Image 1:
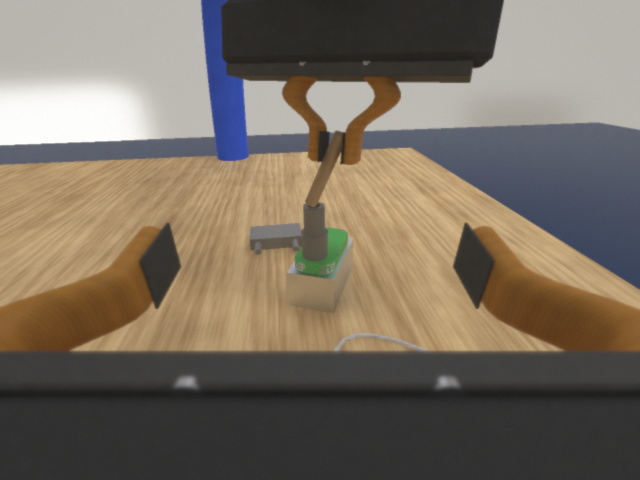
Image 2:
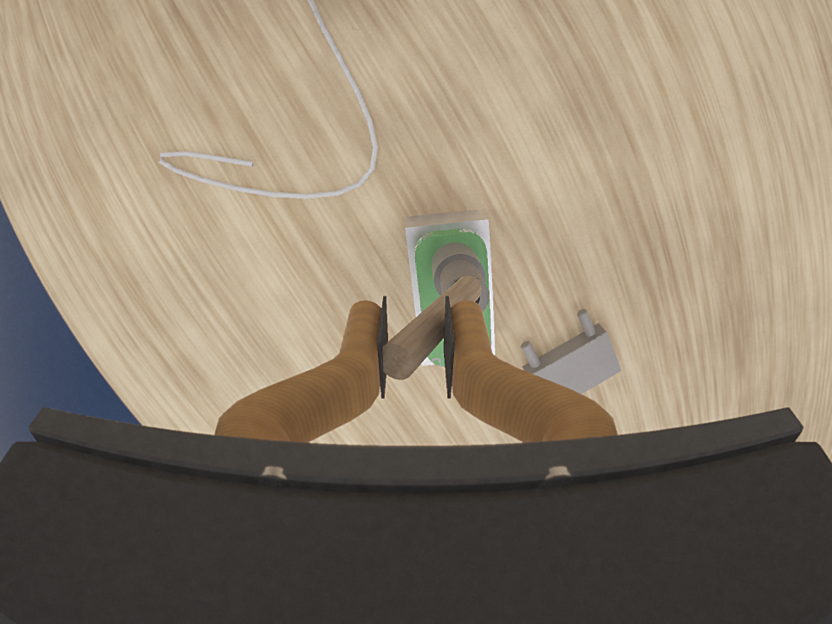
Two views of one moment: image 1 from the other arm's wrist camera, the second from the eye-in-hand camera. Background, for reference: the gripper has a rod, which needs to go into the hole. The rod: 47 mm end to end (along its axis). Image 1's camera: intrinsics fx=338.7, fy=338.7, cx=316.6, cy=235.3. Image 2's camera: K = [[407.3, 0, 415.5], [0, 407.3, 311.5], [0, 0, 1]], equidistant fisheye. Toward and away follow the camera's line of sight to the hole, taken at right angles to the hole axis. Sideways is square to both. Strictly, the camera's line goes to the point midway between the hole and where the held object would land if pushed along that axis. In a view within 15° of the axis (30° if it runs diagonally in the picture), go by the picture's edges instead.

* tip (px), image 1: [310, 203]
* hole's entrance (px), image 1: [313, 205]
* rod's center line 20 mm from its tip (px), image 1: [322, 176]
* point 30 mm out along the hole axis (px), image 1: [312, 158]
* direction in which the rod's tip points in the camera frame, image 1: [-0.36, 0.74, 0.56]
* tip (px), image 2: [468, 288]
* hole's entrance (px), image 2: [466, 298]
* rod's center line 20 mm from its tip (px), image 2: [445, 312]
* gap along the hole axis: 3.1 mm
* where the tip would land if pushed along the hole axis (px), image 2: [467, 285]
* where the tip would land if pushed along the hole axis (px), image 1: [311, 207]
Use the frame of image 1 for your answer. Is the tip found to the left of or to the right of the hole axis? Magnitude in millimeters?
1.8 mm left
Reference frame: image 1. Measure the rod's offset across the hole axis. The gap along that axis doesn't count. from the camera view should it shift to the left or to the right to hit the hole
to the right
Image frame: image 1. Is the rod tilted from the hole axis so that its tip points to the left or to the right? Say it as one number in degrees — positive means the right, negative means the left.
-22
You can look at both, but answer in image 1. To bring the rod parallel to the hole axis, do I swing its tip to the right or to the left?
right
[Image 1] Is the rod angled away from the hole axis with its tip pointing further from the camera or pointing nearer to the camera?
further
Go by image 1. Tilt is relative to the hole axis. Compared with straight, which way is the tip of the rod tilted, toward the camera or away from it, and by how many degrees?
Away from the camera, 11°
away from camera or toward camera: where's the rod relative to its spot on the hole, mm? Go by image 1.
toward camera, 3.9 mm
